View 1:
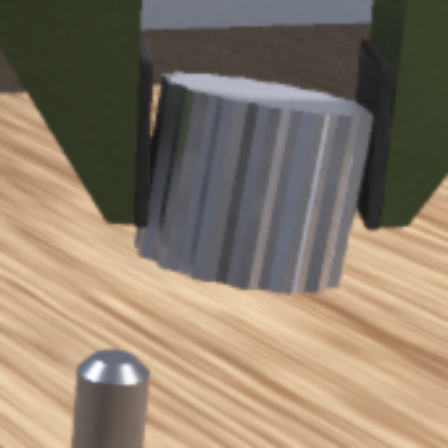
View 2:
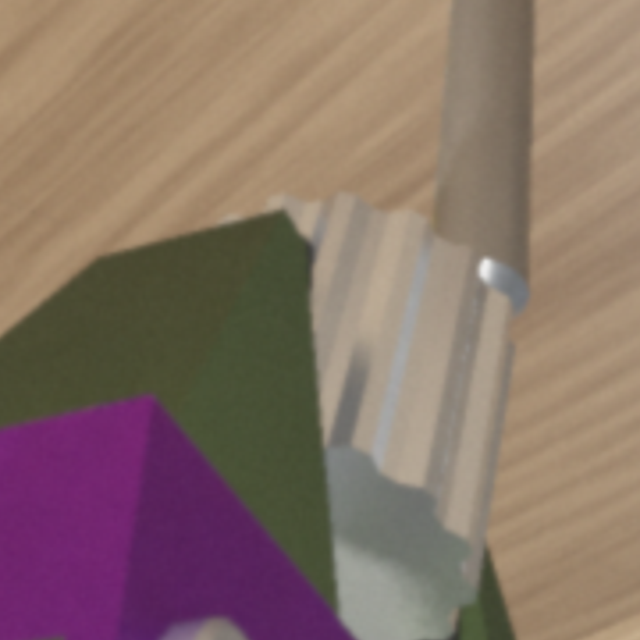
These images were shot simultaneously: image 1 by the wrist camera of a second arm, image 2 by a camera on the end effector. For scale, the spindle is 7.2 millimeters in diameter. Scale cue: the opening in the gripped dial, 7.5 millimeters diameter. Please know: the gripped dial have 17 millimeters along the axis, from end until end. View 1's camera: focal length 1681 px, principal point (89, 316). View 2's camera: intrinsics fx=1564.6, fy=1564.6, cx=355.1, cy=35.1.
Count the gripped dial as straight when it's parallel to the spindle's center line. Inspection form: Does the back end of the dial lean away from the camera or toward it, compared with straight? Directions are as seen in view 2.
The back end leans 2.6° toward the camera.
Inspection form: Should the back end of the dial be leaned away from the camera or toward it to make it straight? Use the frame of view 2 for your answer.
The back end should be leaned 2.6° away from the camera.
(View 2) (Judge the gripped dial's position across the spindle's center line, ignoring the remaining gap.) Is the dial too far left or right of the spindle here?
left
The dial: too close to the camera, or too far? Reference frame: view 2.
Too close
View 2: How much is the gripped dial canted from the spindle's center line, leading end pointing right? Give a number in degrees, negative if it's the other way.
5.8
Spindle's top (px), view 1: (114, 357)
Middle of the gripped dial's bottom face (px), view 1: (237, 264)
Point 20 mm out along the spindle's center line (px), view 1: (131, 157)
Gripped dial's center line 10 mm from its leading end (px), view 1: (255, 164)
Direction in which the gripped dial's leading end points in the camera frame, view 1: [-0.16, 0.95, 0.26]
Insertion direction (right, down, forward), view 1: [-0.07, 0.94, 0.33]
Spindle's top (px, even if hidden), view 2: (476, 309)
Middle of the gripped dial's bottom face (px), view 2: (349, 316)
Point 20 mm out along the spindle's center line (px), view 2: (462, 569)
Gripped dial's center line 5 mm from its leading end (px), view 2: (332, 379)
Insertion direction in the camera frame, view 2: [0.10, -0.64, 0.76]
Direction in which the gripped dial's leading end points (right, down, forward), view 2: [0.20, -0.59, 0.78]
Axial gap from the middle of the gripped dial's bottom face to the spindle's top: 9.1 mm
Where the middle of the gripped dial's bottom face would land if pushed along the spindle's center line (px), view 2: (363, 209)
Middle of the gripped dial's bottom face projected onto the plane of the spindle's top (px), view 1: (227, 351)
